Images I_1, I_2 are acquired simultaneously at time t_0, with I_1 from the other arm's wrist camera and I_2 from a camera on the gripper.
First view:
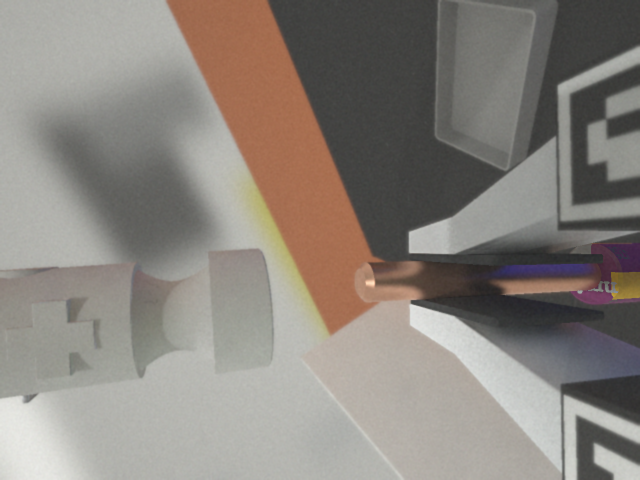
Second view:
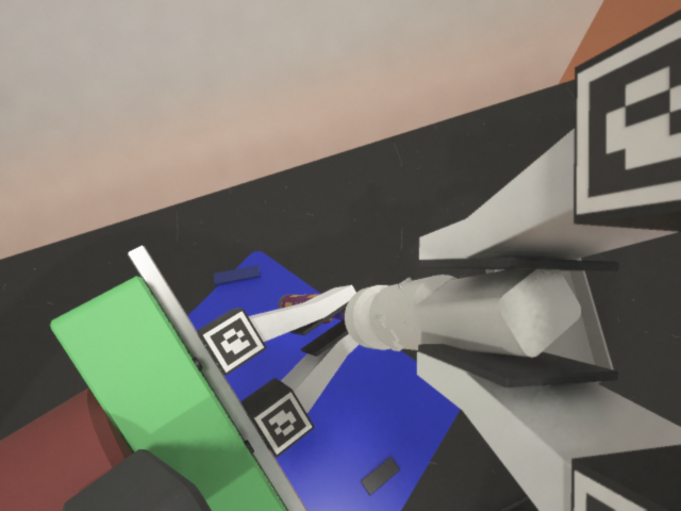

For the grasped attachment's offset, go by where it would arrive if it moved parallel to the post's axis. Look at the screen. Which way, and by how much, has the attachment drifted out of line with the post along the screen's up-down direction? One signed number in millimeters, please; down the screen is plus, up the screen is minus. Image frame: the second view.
+0.8 mm
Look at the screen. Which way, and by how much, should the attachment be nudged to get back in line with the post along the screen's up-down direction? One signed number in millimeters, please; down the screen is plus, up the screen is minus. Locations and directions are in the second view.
-0.8 mm
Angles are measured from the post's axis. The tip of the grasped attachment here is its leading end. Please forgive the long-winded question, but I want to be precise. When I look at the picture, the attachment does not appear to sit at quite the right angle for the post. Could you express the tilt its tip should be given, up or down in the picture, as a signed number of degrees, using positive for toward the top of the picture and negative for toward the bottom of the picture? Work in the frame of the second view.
+4°
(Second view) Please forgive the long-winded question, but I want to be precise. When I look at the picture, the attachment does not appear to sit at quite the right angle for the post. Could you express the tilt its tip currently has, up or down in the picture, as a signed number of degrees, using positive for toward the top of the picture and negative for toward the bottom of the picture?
-4°
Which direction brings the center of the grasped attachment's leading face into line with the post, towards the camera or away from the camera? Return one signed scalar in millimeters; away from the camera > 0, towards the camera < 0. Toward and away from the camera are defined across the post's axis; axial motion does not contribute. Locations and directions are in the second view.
+5.6
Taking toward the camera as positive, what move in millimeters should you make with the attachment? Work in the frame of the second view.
-5.6 mm
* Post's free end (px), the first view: (359, 282)
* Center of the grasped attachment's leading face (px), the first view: (263, 306)
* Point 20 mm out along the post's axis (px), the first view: (255, 286)
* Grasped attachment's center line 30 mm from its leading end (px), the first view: (54, 328)
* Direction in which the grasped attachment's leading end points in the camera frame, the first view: [0.96, -0.06, 0.28]
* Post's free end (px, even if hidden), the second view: (367, 314)
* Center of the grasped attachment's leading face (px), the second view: (372, 317)
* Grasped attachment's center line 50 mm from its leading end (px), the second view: (463, 312)
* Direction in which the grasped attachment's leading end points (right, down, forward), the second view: [-0.30, 0.16, 0.94]
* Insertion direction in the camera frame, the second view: [-0.30, 0.09, 0.95]
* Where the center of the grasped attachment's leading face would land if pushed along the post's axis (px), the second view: (353, 314)
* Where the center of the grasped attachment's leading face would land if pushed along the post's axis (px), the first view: (371, 300)
